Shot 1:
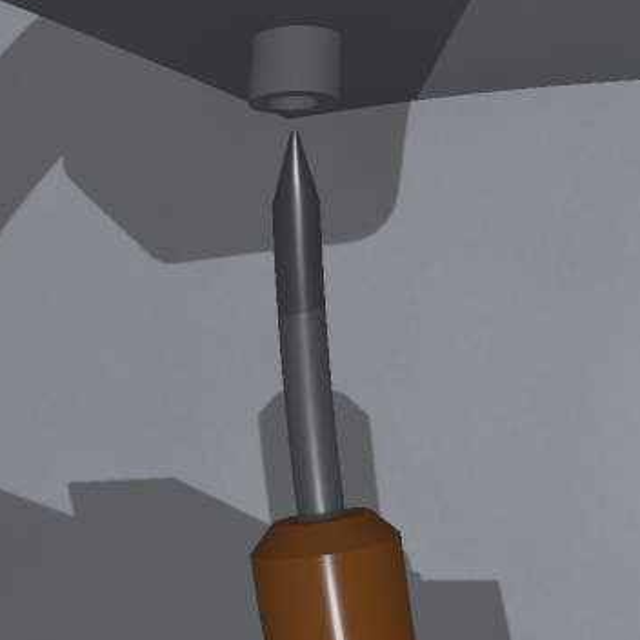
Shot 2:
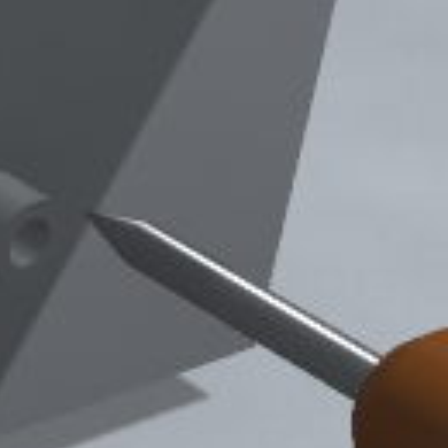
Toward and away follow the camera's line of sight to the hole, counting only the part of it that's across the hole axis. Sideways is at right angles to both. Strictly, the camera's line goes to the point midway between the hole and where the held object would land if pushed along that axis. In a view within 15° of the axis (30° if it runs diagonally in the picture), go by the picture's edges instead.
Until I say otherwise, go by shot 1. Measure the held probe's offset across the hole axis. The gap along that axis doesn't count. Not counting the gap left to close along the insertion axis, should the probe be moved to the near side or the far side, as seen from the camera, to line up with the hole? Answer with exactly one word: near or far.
far
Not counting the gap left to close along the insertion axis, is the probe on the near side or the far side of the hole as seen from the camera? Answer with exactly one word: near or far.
near
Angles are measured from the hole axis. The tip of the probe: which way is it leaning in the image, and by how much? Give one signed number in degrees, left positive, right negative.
3°
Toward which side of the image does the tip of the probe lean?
Left
